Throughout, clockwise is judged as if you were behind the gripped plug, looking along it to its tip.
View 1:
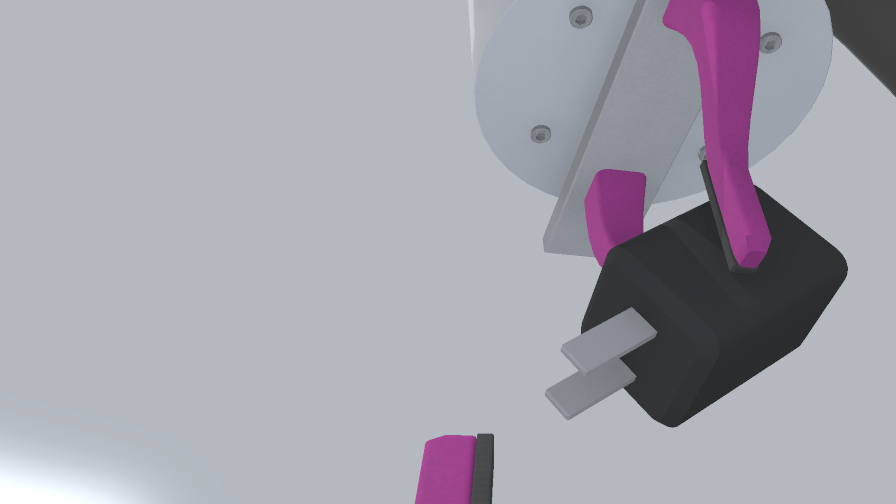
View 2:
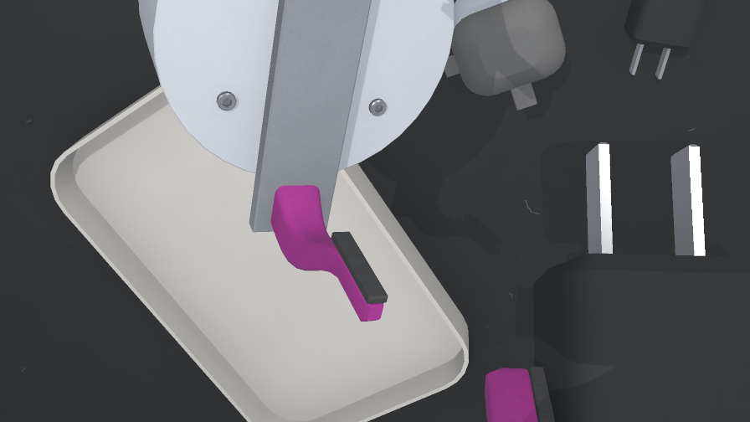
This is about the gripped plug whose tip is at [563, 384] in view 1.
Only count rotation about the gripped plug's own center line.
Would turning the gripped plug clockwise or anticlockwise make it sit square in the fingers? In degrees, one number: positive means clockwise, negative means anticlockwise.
-5

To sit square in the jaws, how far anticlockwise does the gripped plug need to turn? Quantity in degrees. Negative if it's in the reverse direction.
+5

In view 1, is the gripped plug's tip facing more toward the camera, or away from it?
toward
